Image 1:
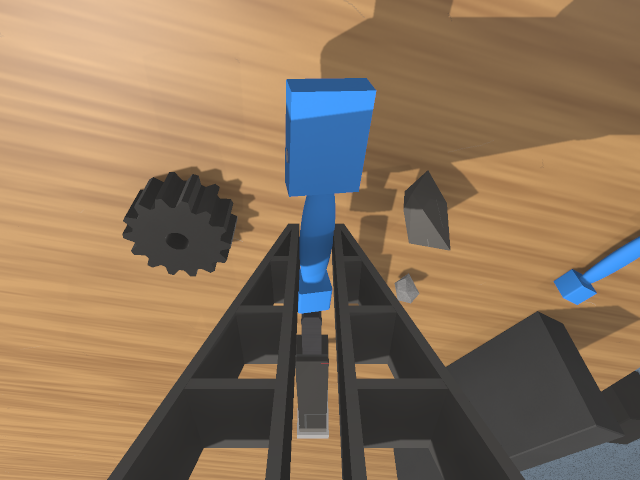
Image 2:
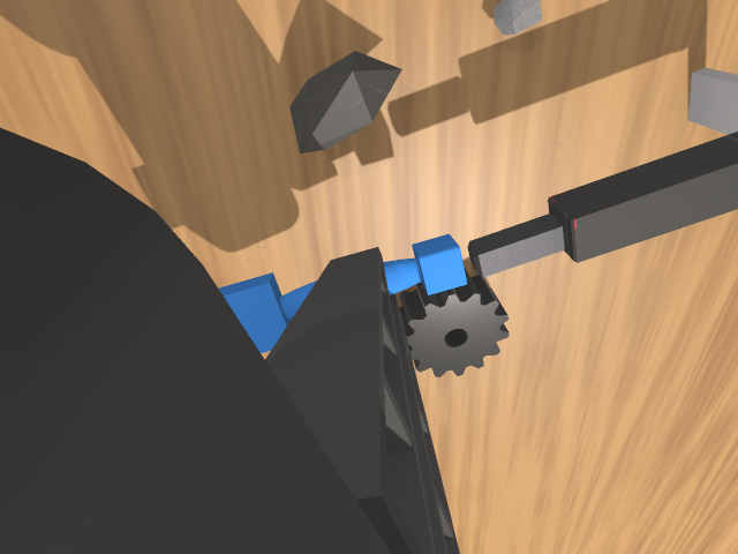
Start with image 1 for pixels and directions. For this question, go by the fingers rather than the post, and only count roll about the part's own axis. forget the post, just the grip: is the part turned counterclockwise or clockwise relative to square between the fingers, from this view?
counterclockwise
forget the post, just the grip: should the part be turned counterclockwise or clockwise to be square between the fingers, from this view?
clockwise
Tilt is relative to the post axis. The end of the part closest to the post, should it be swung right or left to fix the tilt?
It should be swung right.
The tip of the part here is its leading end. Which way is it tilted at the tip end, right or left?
left
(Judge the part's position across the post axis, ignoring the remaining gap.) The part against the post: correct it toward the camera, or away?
toward the camera
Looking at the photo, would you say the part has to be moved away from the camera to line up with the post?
No
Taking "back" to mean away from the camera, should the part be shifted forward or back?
forward
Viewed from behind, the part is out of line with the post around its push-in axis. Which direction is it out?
Counterclockwise
